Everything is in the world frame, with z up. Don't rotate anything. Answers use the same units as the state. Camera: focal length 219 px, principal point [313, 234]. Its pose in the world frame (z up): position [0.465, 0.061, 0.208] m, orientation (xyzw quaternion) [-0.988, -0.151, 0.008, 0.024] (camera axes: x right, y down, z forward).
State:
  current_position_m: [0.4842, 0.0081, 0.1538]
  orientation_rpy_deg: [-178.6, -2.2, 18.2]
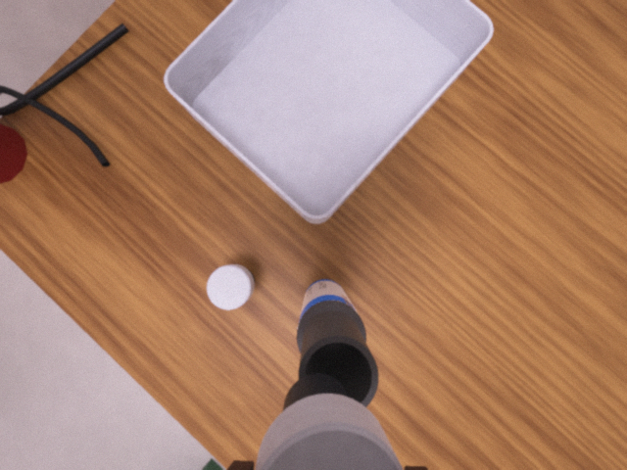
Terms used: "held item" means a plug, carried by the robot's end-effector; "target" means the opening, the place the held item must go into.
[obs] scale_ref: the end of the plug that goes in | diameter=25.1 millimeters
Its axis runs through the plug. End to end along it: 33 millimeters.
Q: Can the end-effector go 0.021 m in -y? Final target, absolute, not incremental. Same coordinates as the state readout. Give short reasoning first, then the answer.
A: Now at [0.4842, 0.0081, 0.1538]
Move by [0.0000, -0.0210, 0.0000]
x: 0.4842 + 0.0000 = 0.4842
y: 0.0081 - 0.0210 = -0.0129
z: 0.1538 + 0.0000 = 0.1538
So: [0.4842, -0.0129, 0.1538]
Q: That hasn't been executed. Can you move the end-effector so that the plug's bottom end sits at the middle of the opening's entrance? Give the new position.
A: [0.4899, 0.0179, 0.1479]
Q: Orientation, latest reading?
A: [-178.6, -2.2, 18.2]
